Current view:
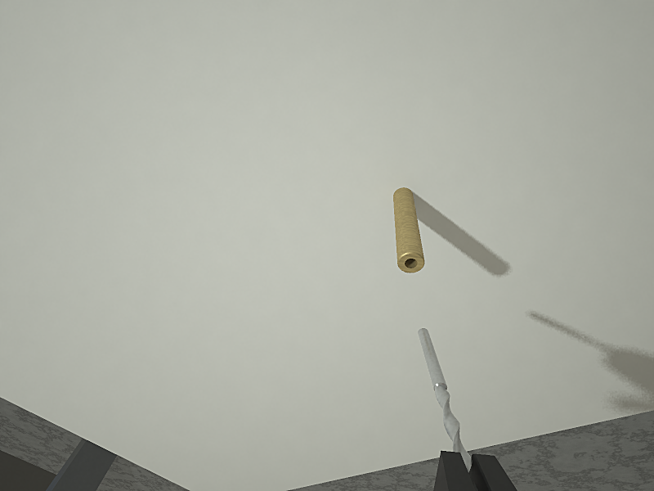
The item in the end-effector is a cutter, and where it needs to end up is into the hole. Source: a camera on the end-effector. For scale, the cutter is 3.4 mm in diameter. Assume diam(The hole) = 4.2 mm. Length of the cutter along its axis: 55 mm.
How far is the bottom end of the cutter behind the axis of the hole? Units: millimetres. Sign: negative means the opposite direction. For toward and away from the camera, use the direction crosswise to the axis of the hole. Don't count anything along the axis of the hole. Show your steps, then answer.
Leading end at (422, 332), hole at (411, 263)
Gap along the axis ≈ 17.3 mm
Pushed straight in, it lands at (418, 294)
Its miss has a component of 32.0 px away from the viewer
Scale that way ≈ 2.16 px/mm
Offset = 32.0 / 2.16 = 14.8 mm
So: 14.8
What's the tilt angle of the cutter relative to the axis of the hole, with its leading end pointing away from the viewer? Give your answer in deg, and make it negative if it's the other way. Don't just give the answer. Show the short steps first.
If it were straight, the cutter would be seen about 49° from end-on
It's seen about 35° from end-on
Its back end leans 49 - 35 = 14° toward the viewer, so its leading end points away from the viewer
So: 14
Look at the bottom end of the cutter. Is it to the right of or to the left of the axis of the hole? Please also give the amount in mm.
1.1 mm right
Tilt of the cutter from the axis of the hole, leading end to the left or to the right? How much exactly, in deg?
6° left
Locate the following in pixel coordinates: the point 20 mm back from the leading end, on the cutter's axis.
(436, 375)
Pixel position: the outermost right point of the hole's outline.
(417, 262)
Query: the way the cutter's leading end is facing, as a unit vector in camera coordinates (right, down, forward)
[0.09, -0.34, 0.94]
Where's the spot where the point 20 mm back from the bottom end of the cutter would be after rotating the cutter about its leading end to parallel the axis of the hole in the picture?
(430, 389)
